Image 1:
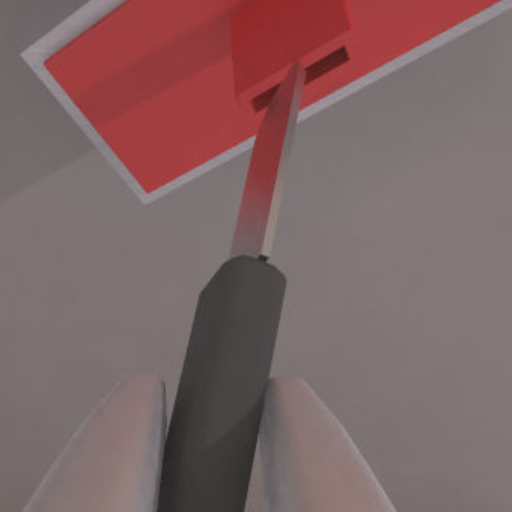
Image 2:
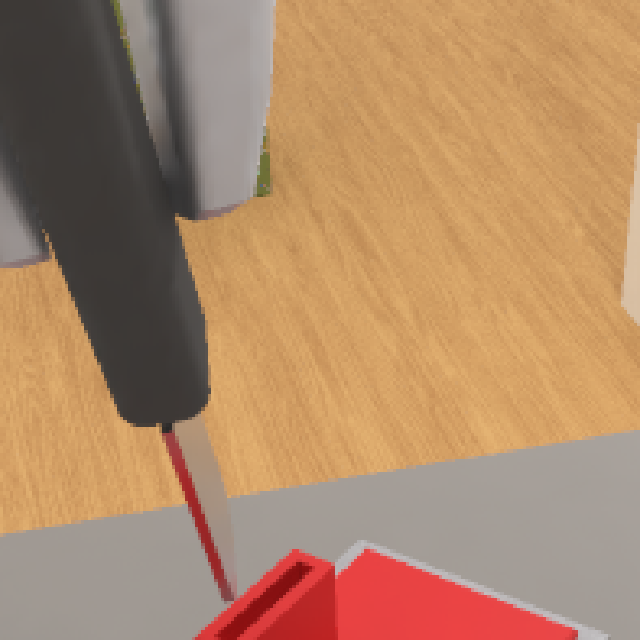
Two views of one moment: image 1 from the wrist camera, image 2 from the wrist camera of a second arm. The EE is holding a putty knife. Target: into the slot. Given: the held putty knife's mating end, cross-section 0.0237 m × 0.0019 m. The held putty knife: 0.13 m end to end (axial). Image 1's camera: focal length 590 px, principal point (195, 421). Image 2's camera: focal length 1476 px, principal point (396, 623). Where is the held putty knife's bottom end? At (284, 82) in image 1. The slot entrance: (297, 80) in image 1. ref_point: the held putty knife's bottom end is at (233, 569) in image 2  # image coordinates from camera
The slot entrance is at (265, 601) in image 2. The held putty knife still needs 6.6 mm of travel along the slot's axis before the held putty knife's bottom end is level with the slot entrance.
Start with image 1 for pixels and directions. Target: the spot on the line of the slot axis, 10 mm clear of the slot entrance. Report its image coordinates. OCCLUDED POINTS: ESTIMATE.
(301, 103)

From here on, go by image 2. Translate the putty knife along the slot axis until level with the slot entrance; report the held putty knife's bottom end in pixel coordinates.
(236, 597)

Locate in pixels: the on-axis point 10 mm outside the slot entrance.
(262, 558)

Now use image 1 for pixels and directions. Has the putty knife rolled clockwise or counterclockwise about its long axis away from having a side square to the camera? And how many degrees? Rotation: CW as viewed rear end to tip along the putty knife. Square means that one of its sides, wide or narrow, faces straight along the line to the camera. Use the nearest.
17° clockwise

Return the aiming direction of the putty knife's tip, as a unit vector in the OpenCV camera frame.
[0.20, -0.94, 0.28]

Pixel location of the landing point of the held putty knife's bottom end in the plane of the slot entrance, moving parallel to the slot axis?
(281, 67)

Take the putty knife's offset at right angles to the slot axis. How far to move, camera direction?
5 mm away from the camera.

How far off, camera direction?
5 mm too close to the camera.

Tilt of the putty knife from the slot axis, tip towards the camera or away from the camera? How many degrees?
11° towards

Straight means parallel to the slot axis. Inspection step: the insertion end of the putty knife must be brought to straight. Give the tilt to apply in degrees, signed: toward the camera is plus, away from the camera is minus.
-11°

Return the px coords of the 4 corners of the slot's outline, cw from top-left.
(248, 100), (344, 45), (349, 59), (255, 113)

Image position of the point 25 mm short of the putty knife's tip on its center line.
(266, 167)

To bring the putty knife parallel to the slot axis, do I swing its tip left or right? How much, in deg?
16° left

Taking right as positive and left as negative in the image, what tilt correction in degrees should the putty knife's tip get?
-16°

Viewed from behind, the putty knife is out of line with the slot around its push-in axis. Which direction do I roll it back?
Clockwise

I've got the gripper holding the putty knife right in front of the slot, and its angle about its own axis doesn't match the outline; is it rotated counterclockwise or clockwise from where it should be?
It's rotated 39° counterclockwise from where it should be.

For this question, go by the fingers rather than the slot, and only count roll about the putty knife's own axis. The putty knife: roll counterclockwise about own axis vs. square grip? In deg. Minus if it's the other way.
-20

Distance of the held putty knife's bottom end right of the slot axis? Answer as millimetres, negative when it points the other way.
-3

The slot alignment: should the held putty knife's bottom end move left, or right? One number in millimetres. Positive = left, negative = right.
-3

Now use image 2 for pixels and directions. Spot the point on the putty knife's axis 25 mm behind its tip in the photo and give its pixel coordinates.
(205, 488)

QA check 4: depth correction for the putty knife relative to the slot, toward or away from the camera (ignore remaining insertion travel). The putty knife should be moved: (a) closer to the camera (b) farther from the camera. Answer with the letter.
a

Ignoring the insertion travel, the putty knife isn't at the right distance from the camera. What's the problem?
It's too far from the camera.

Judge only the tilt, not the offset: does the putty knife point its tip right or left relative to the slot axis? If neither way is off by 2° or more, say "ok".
right
